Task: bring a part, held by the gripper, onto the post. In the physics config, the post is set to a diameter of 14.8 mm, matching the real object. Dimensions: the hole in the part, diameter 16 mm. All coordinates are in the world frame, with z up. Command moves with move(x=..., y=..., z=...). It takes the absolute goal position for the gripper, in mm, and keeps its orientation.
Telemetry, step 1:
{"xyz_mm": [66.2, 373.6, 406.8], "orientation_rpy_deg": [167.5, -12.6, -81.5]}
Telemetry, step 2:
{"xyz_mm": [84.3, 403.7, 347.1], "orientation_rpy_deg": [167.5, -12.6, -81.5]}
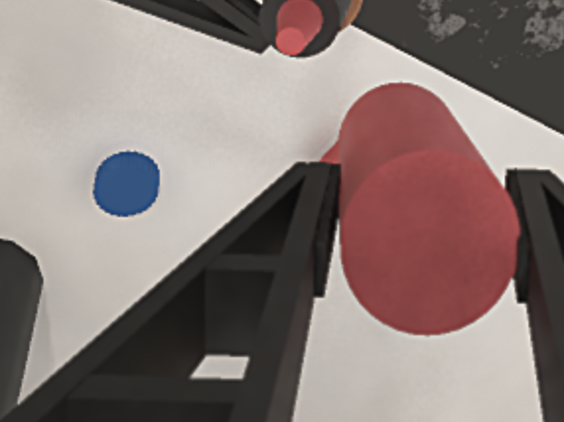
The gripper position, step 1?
[66.2, 373.6, 406.8]
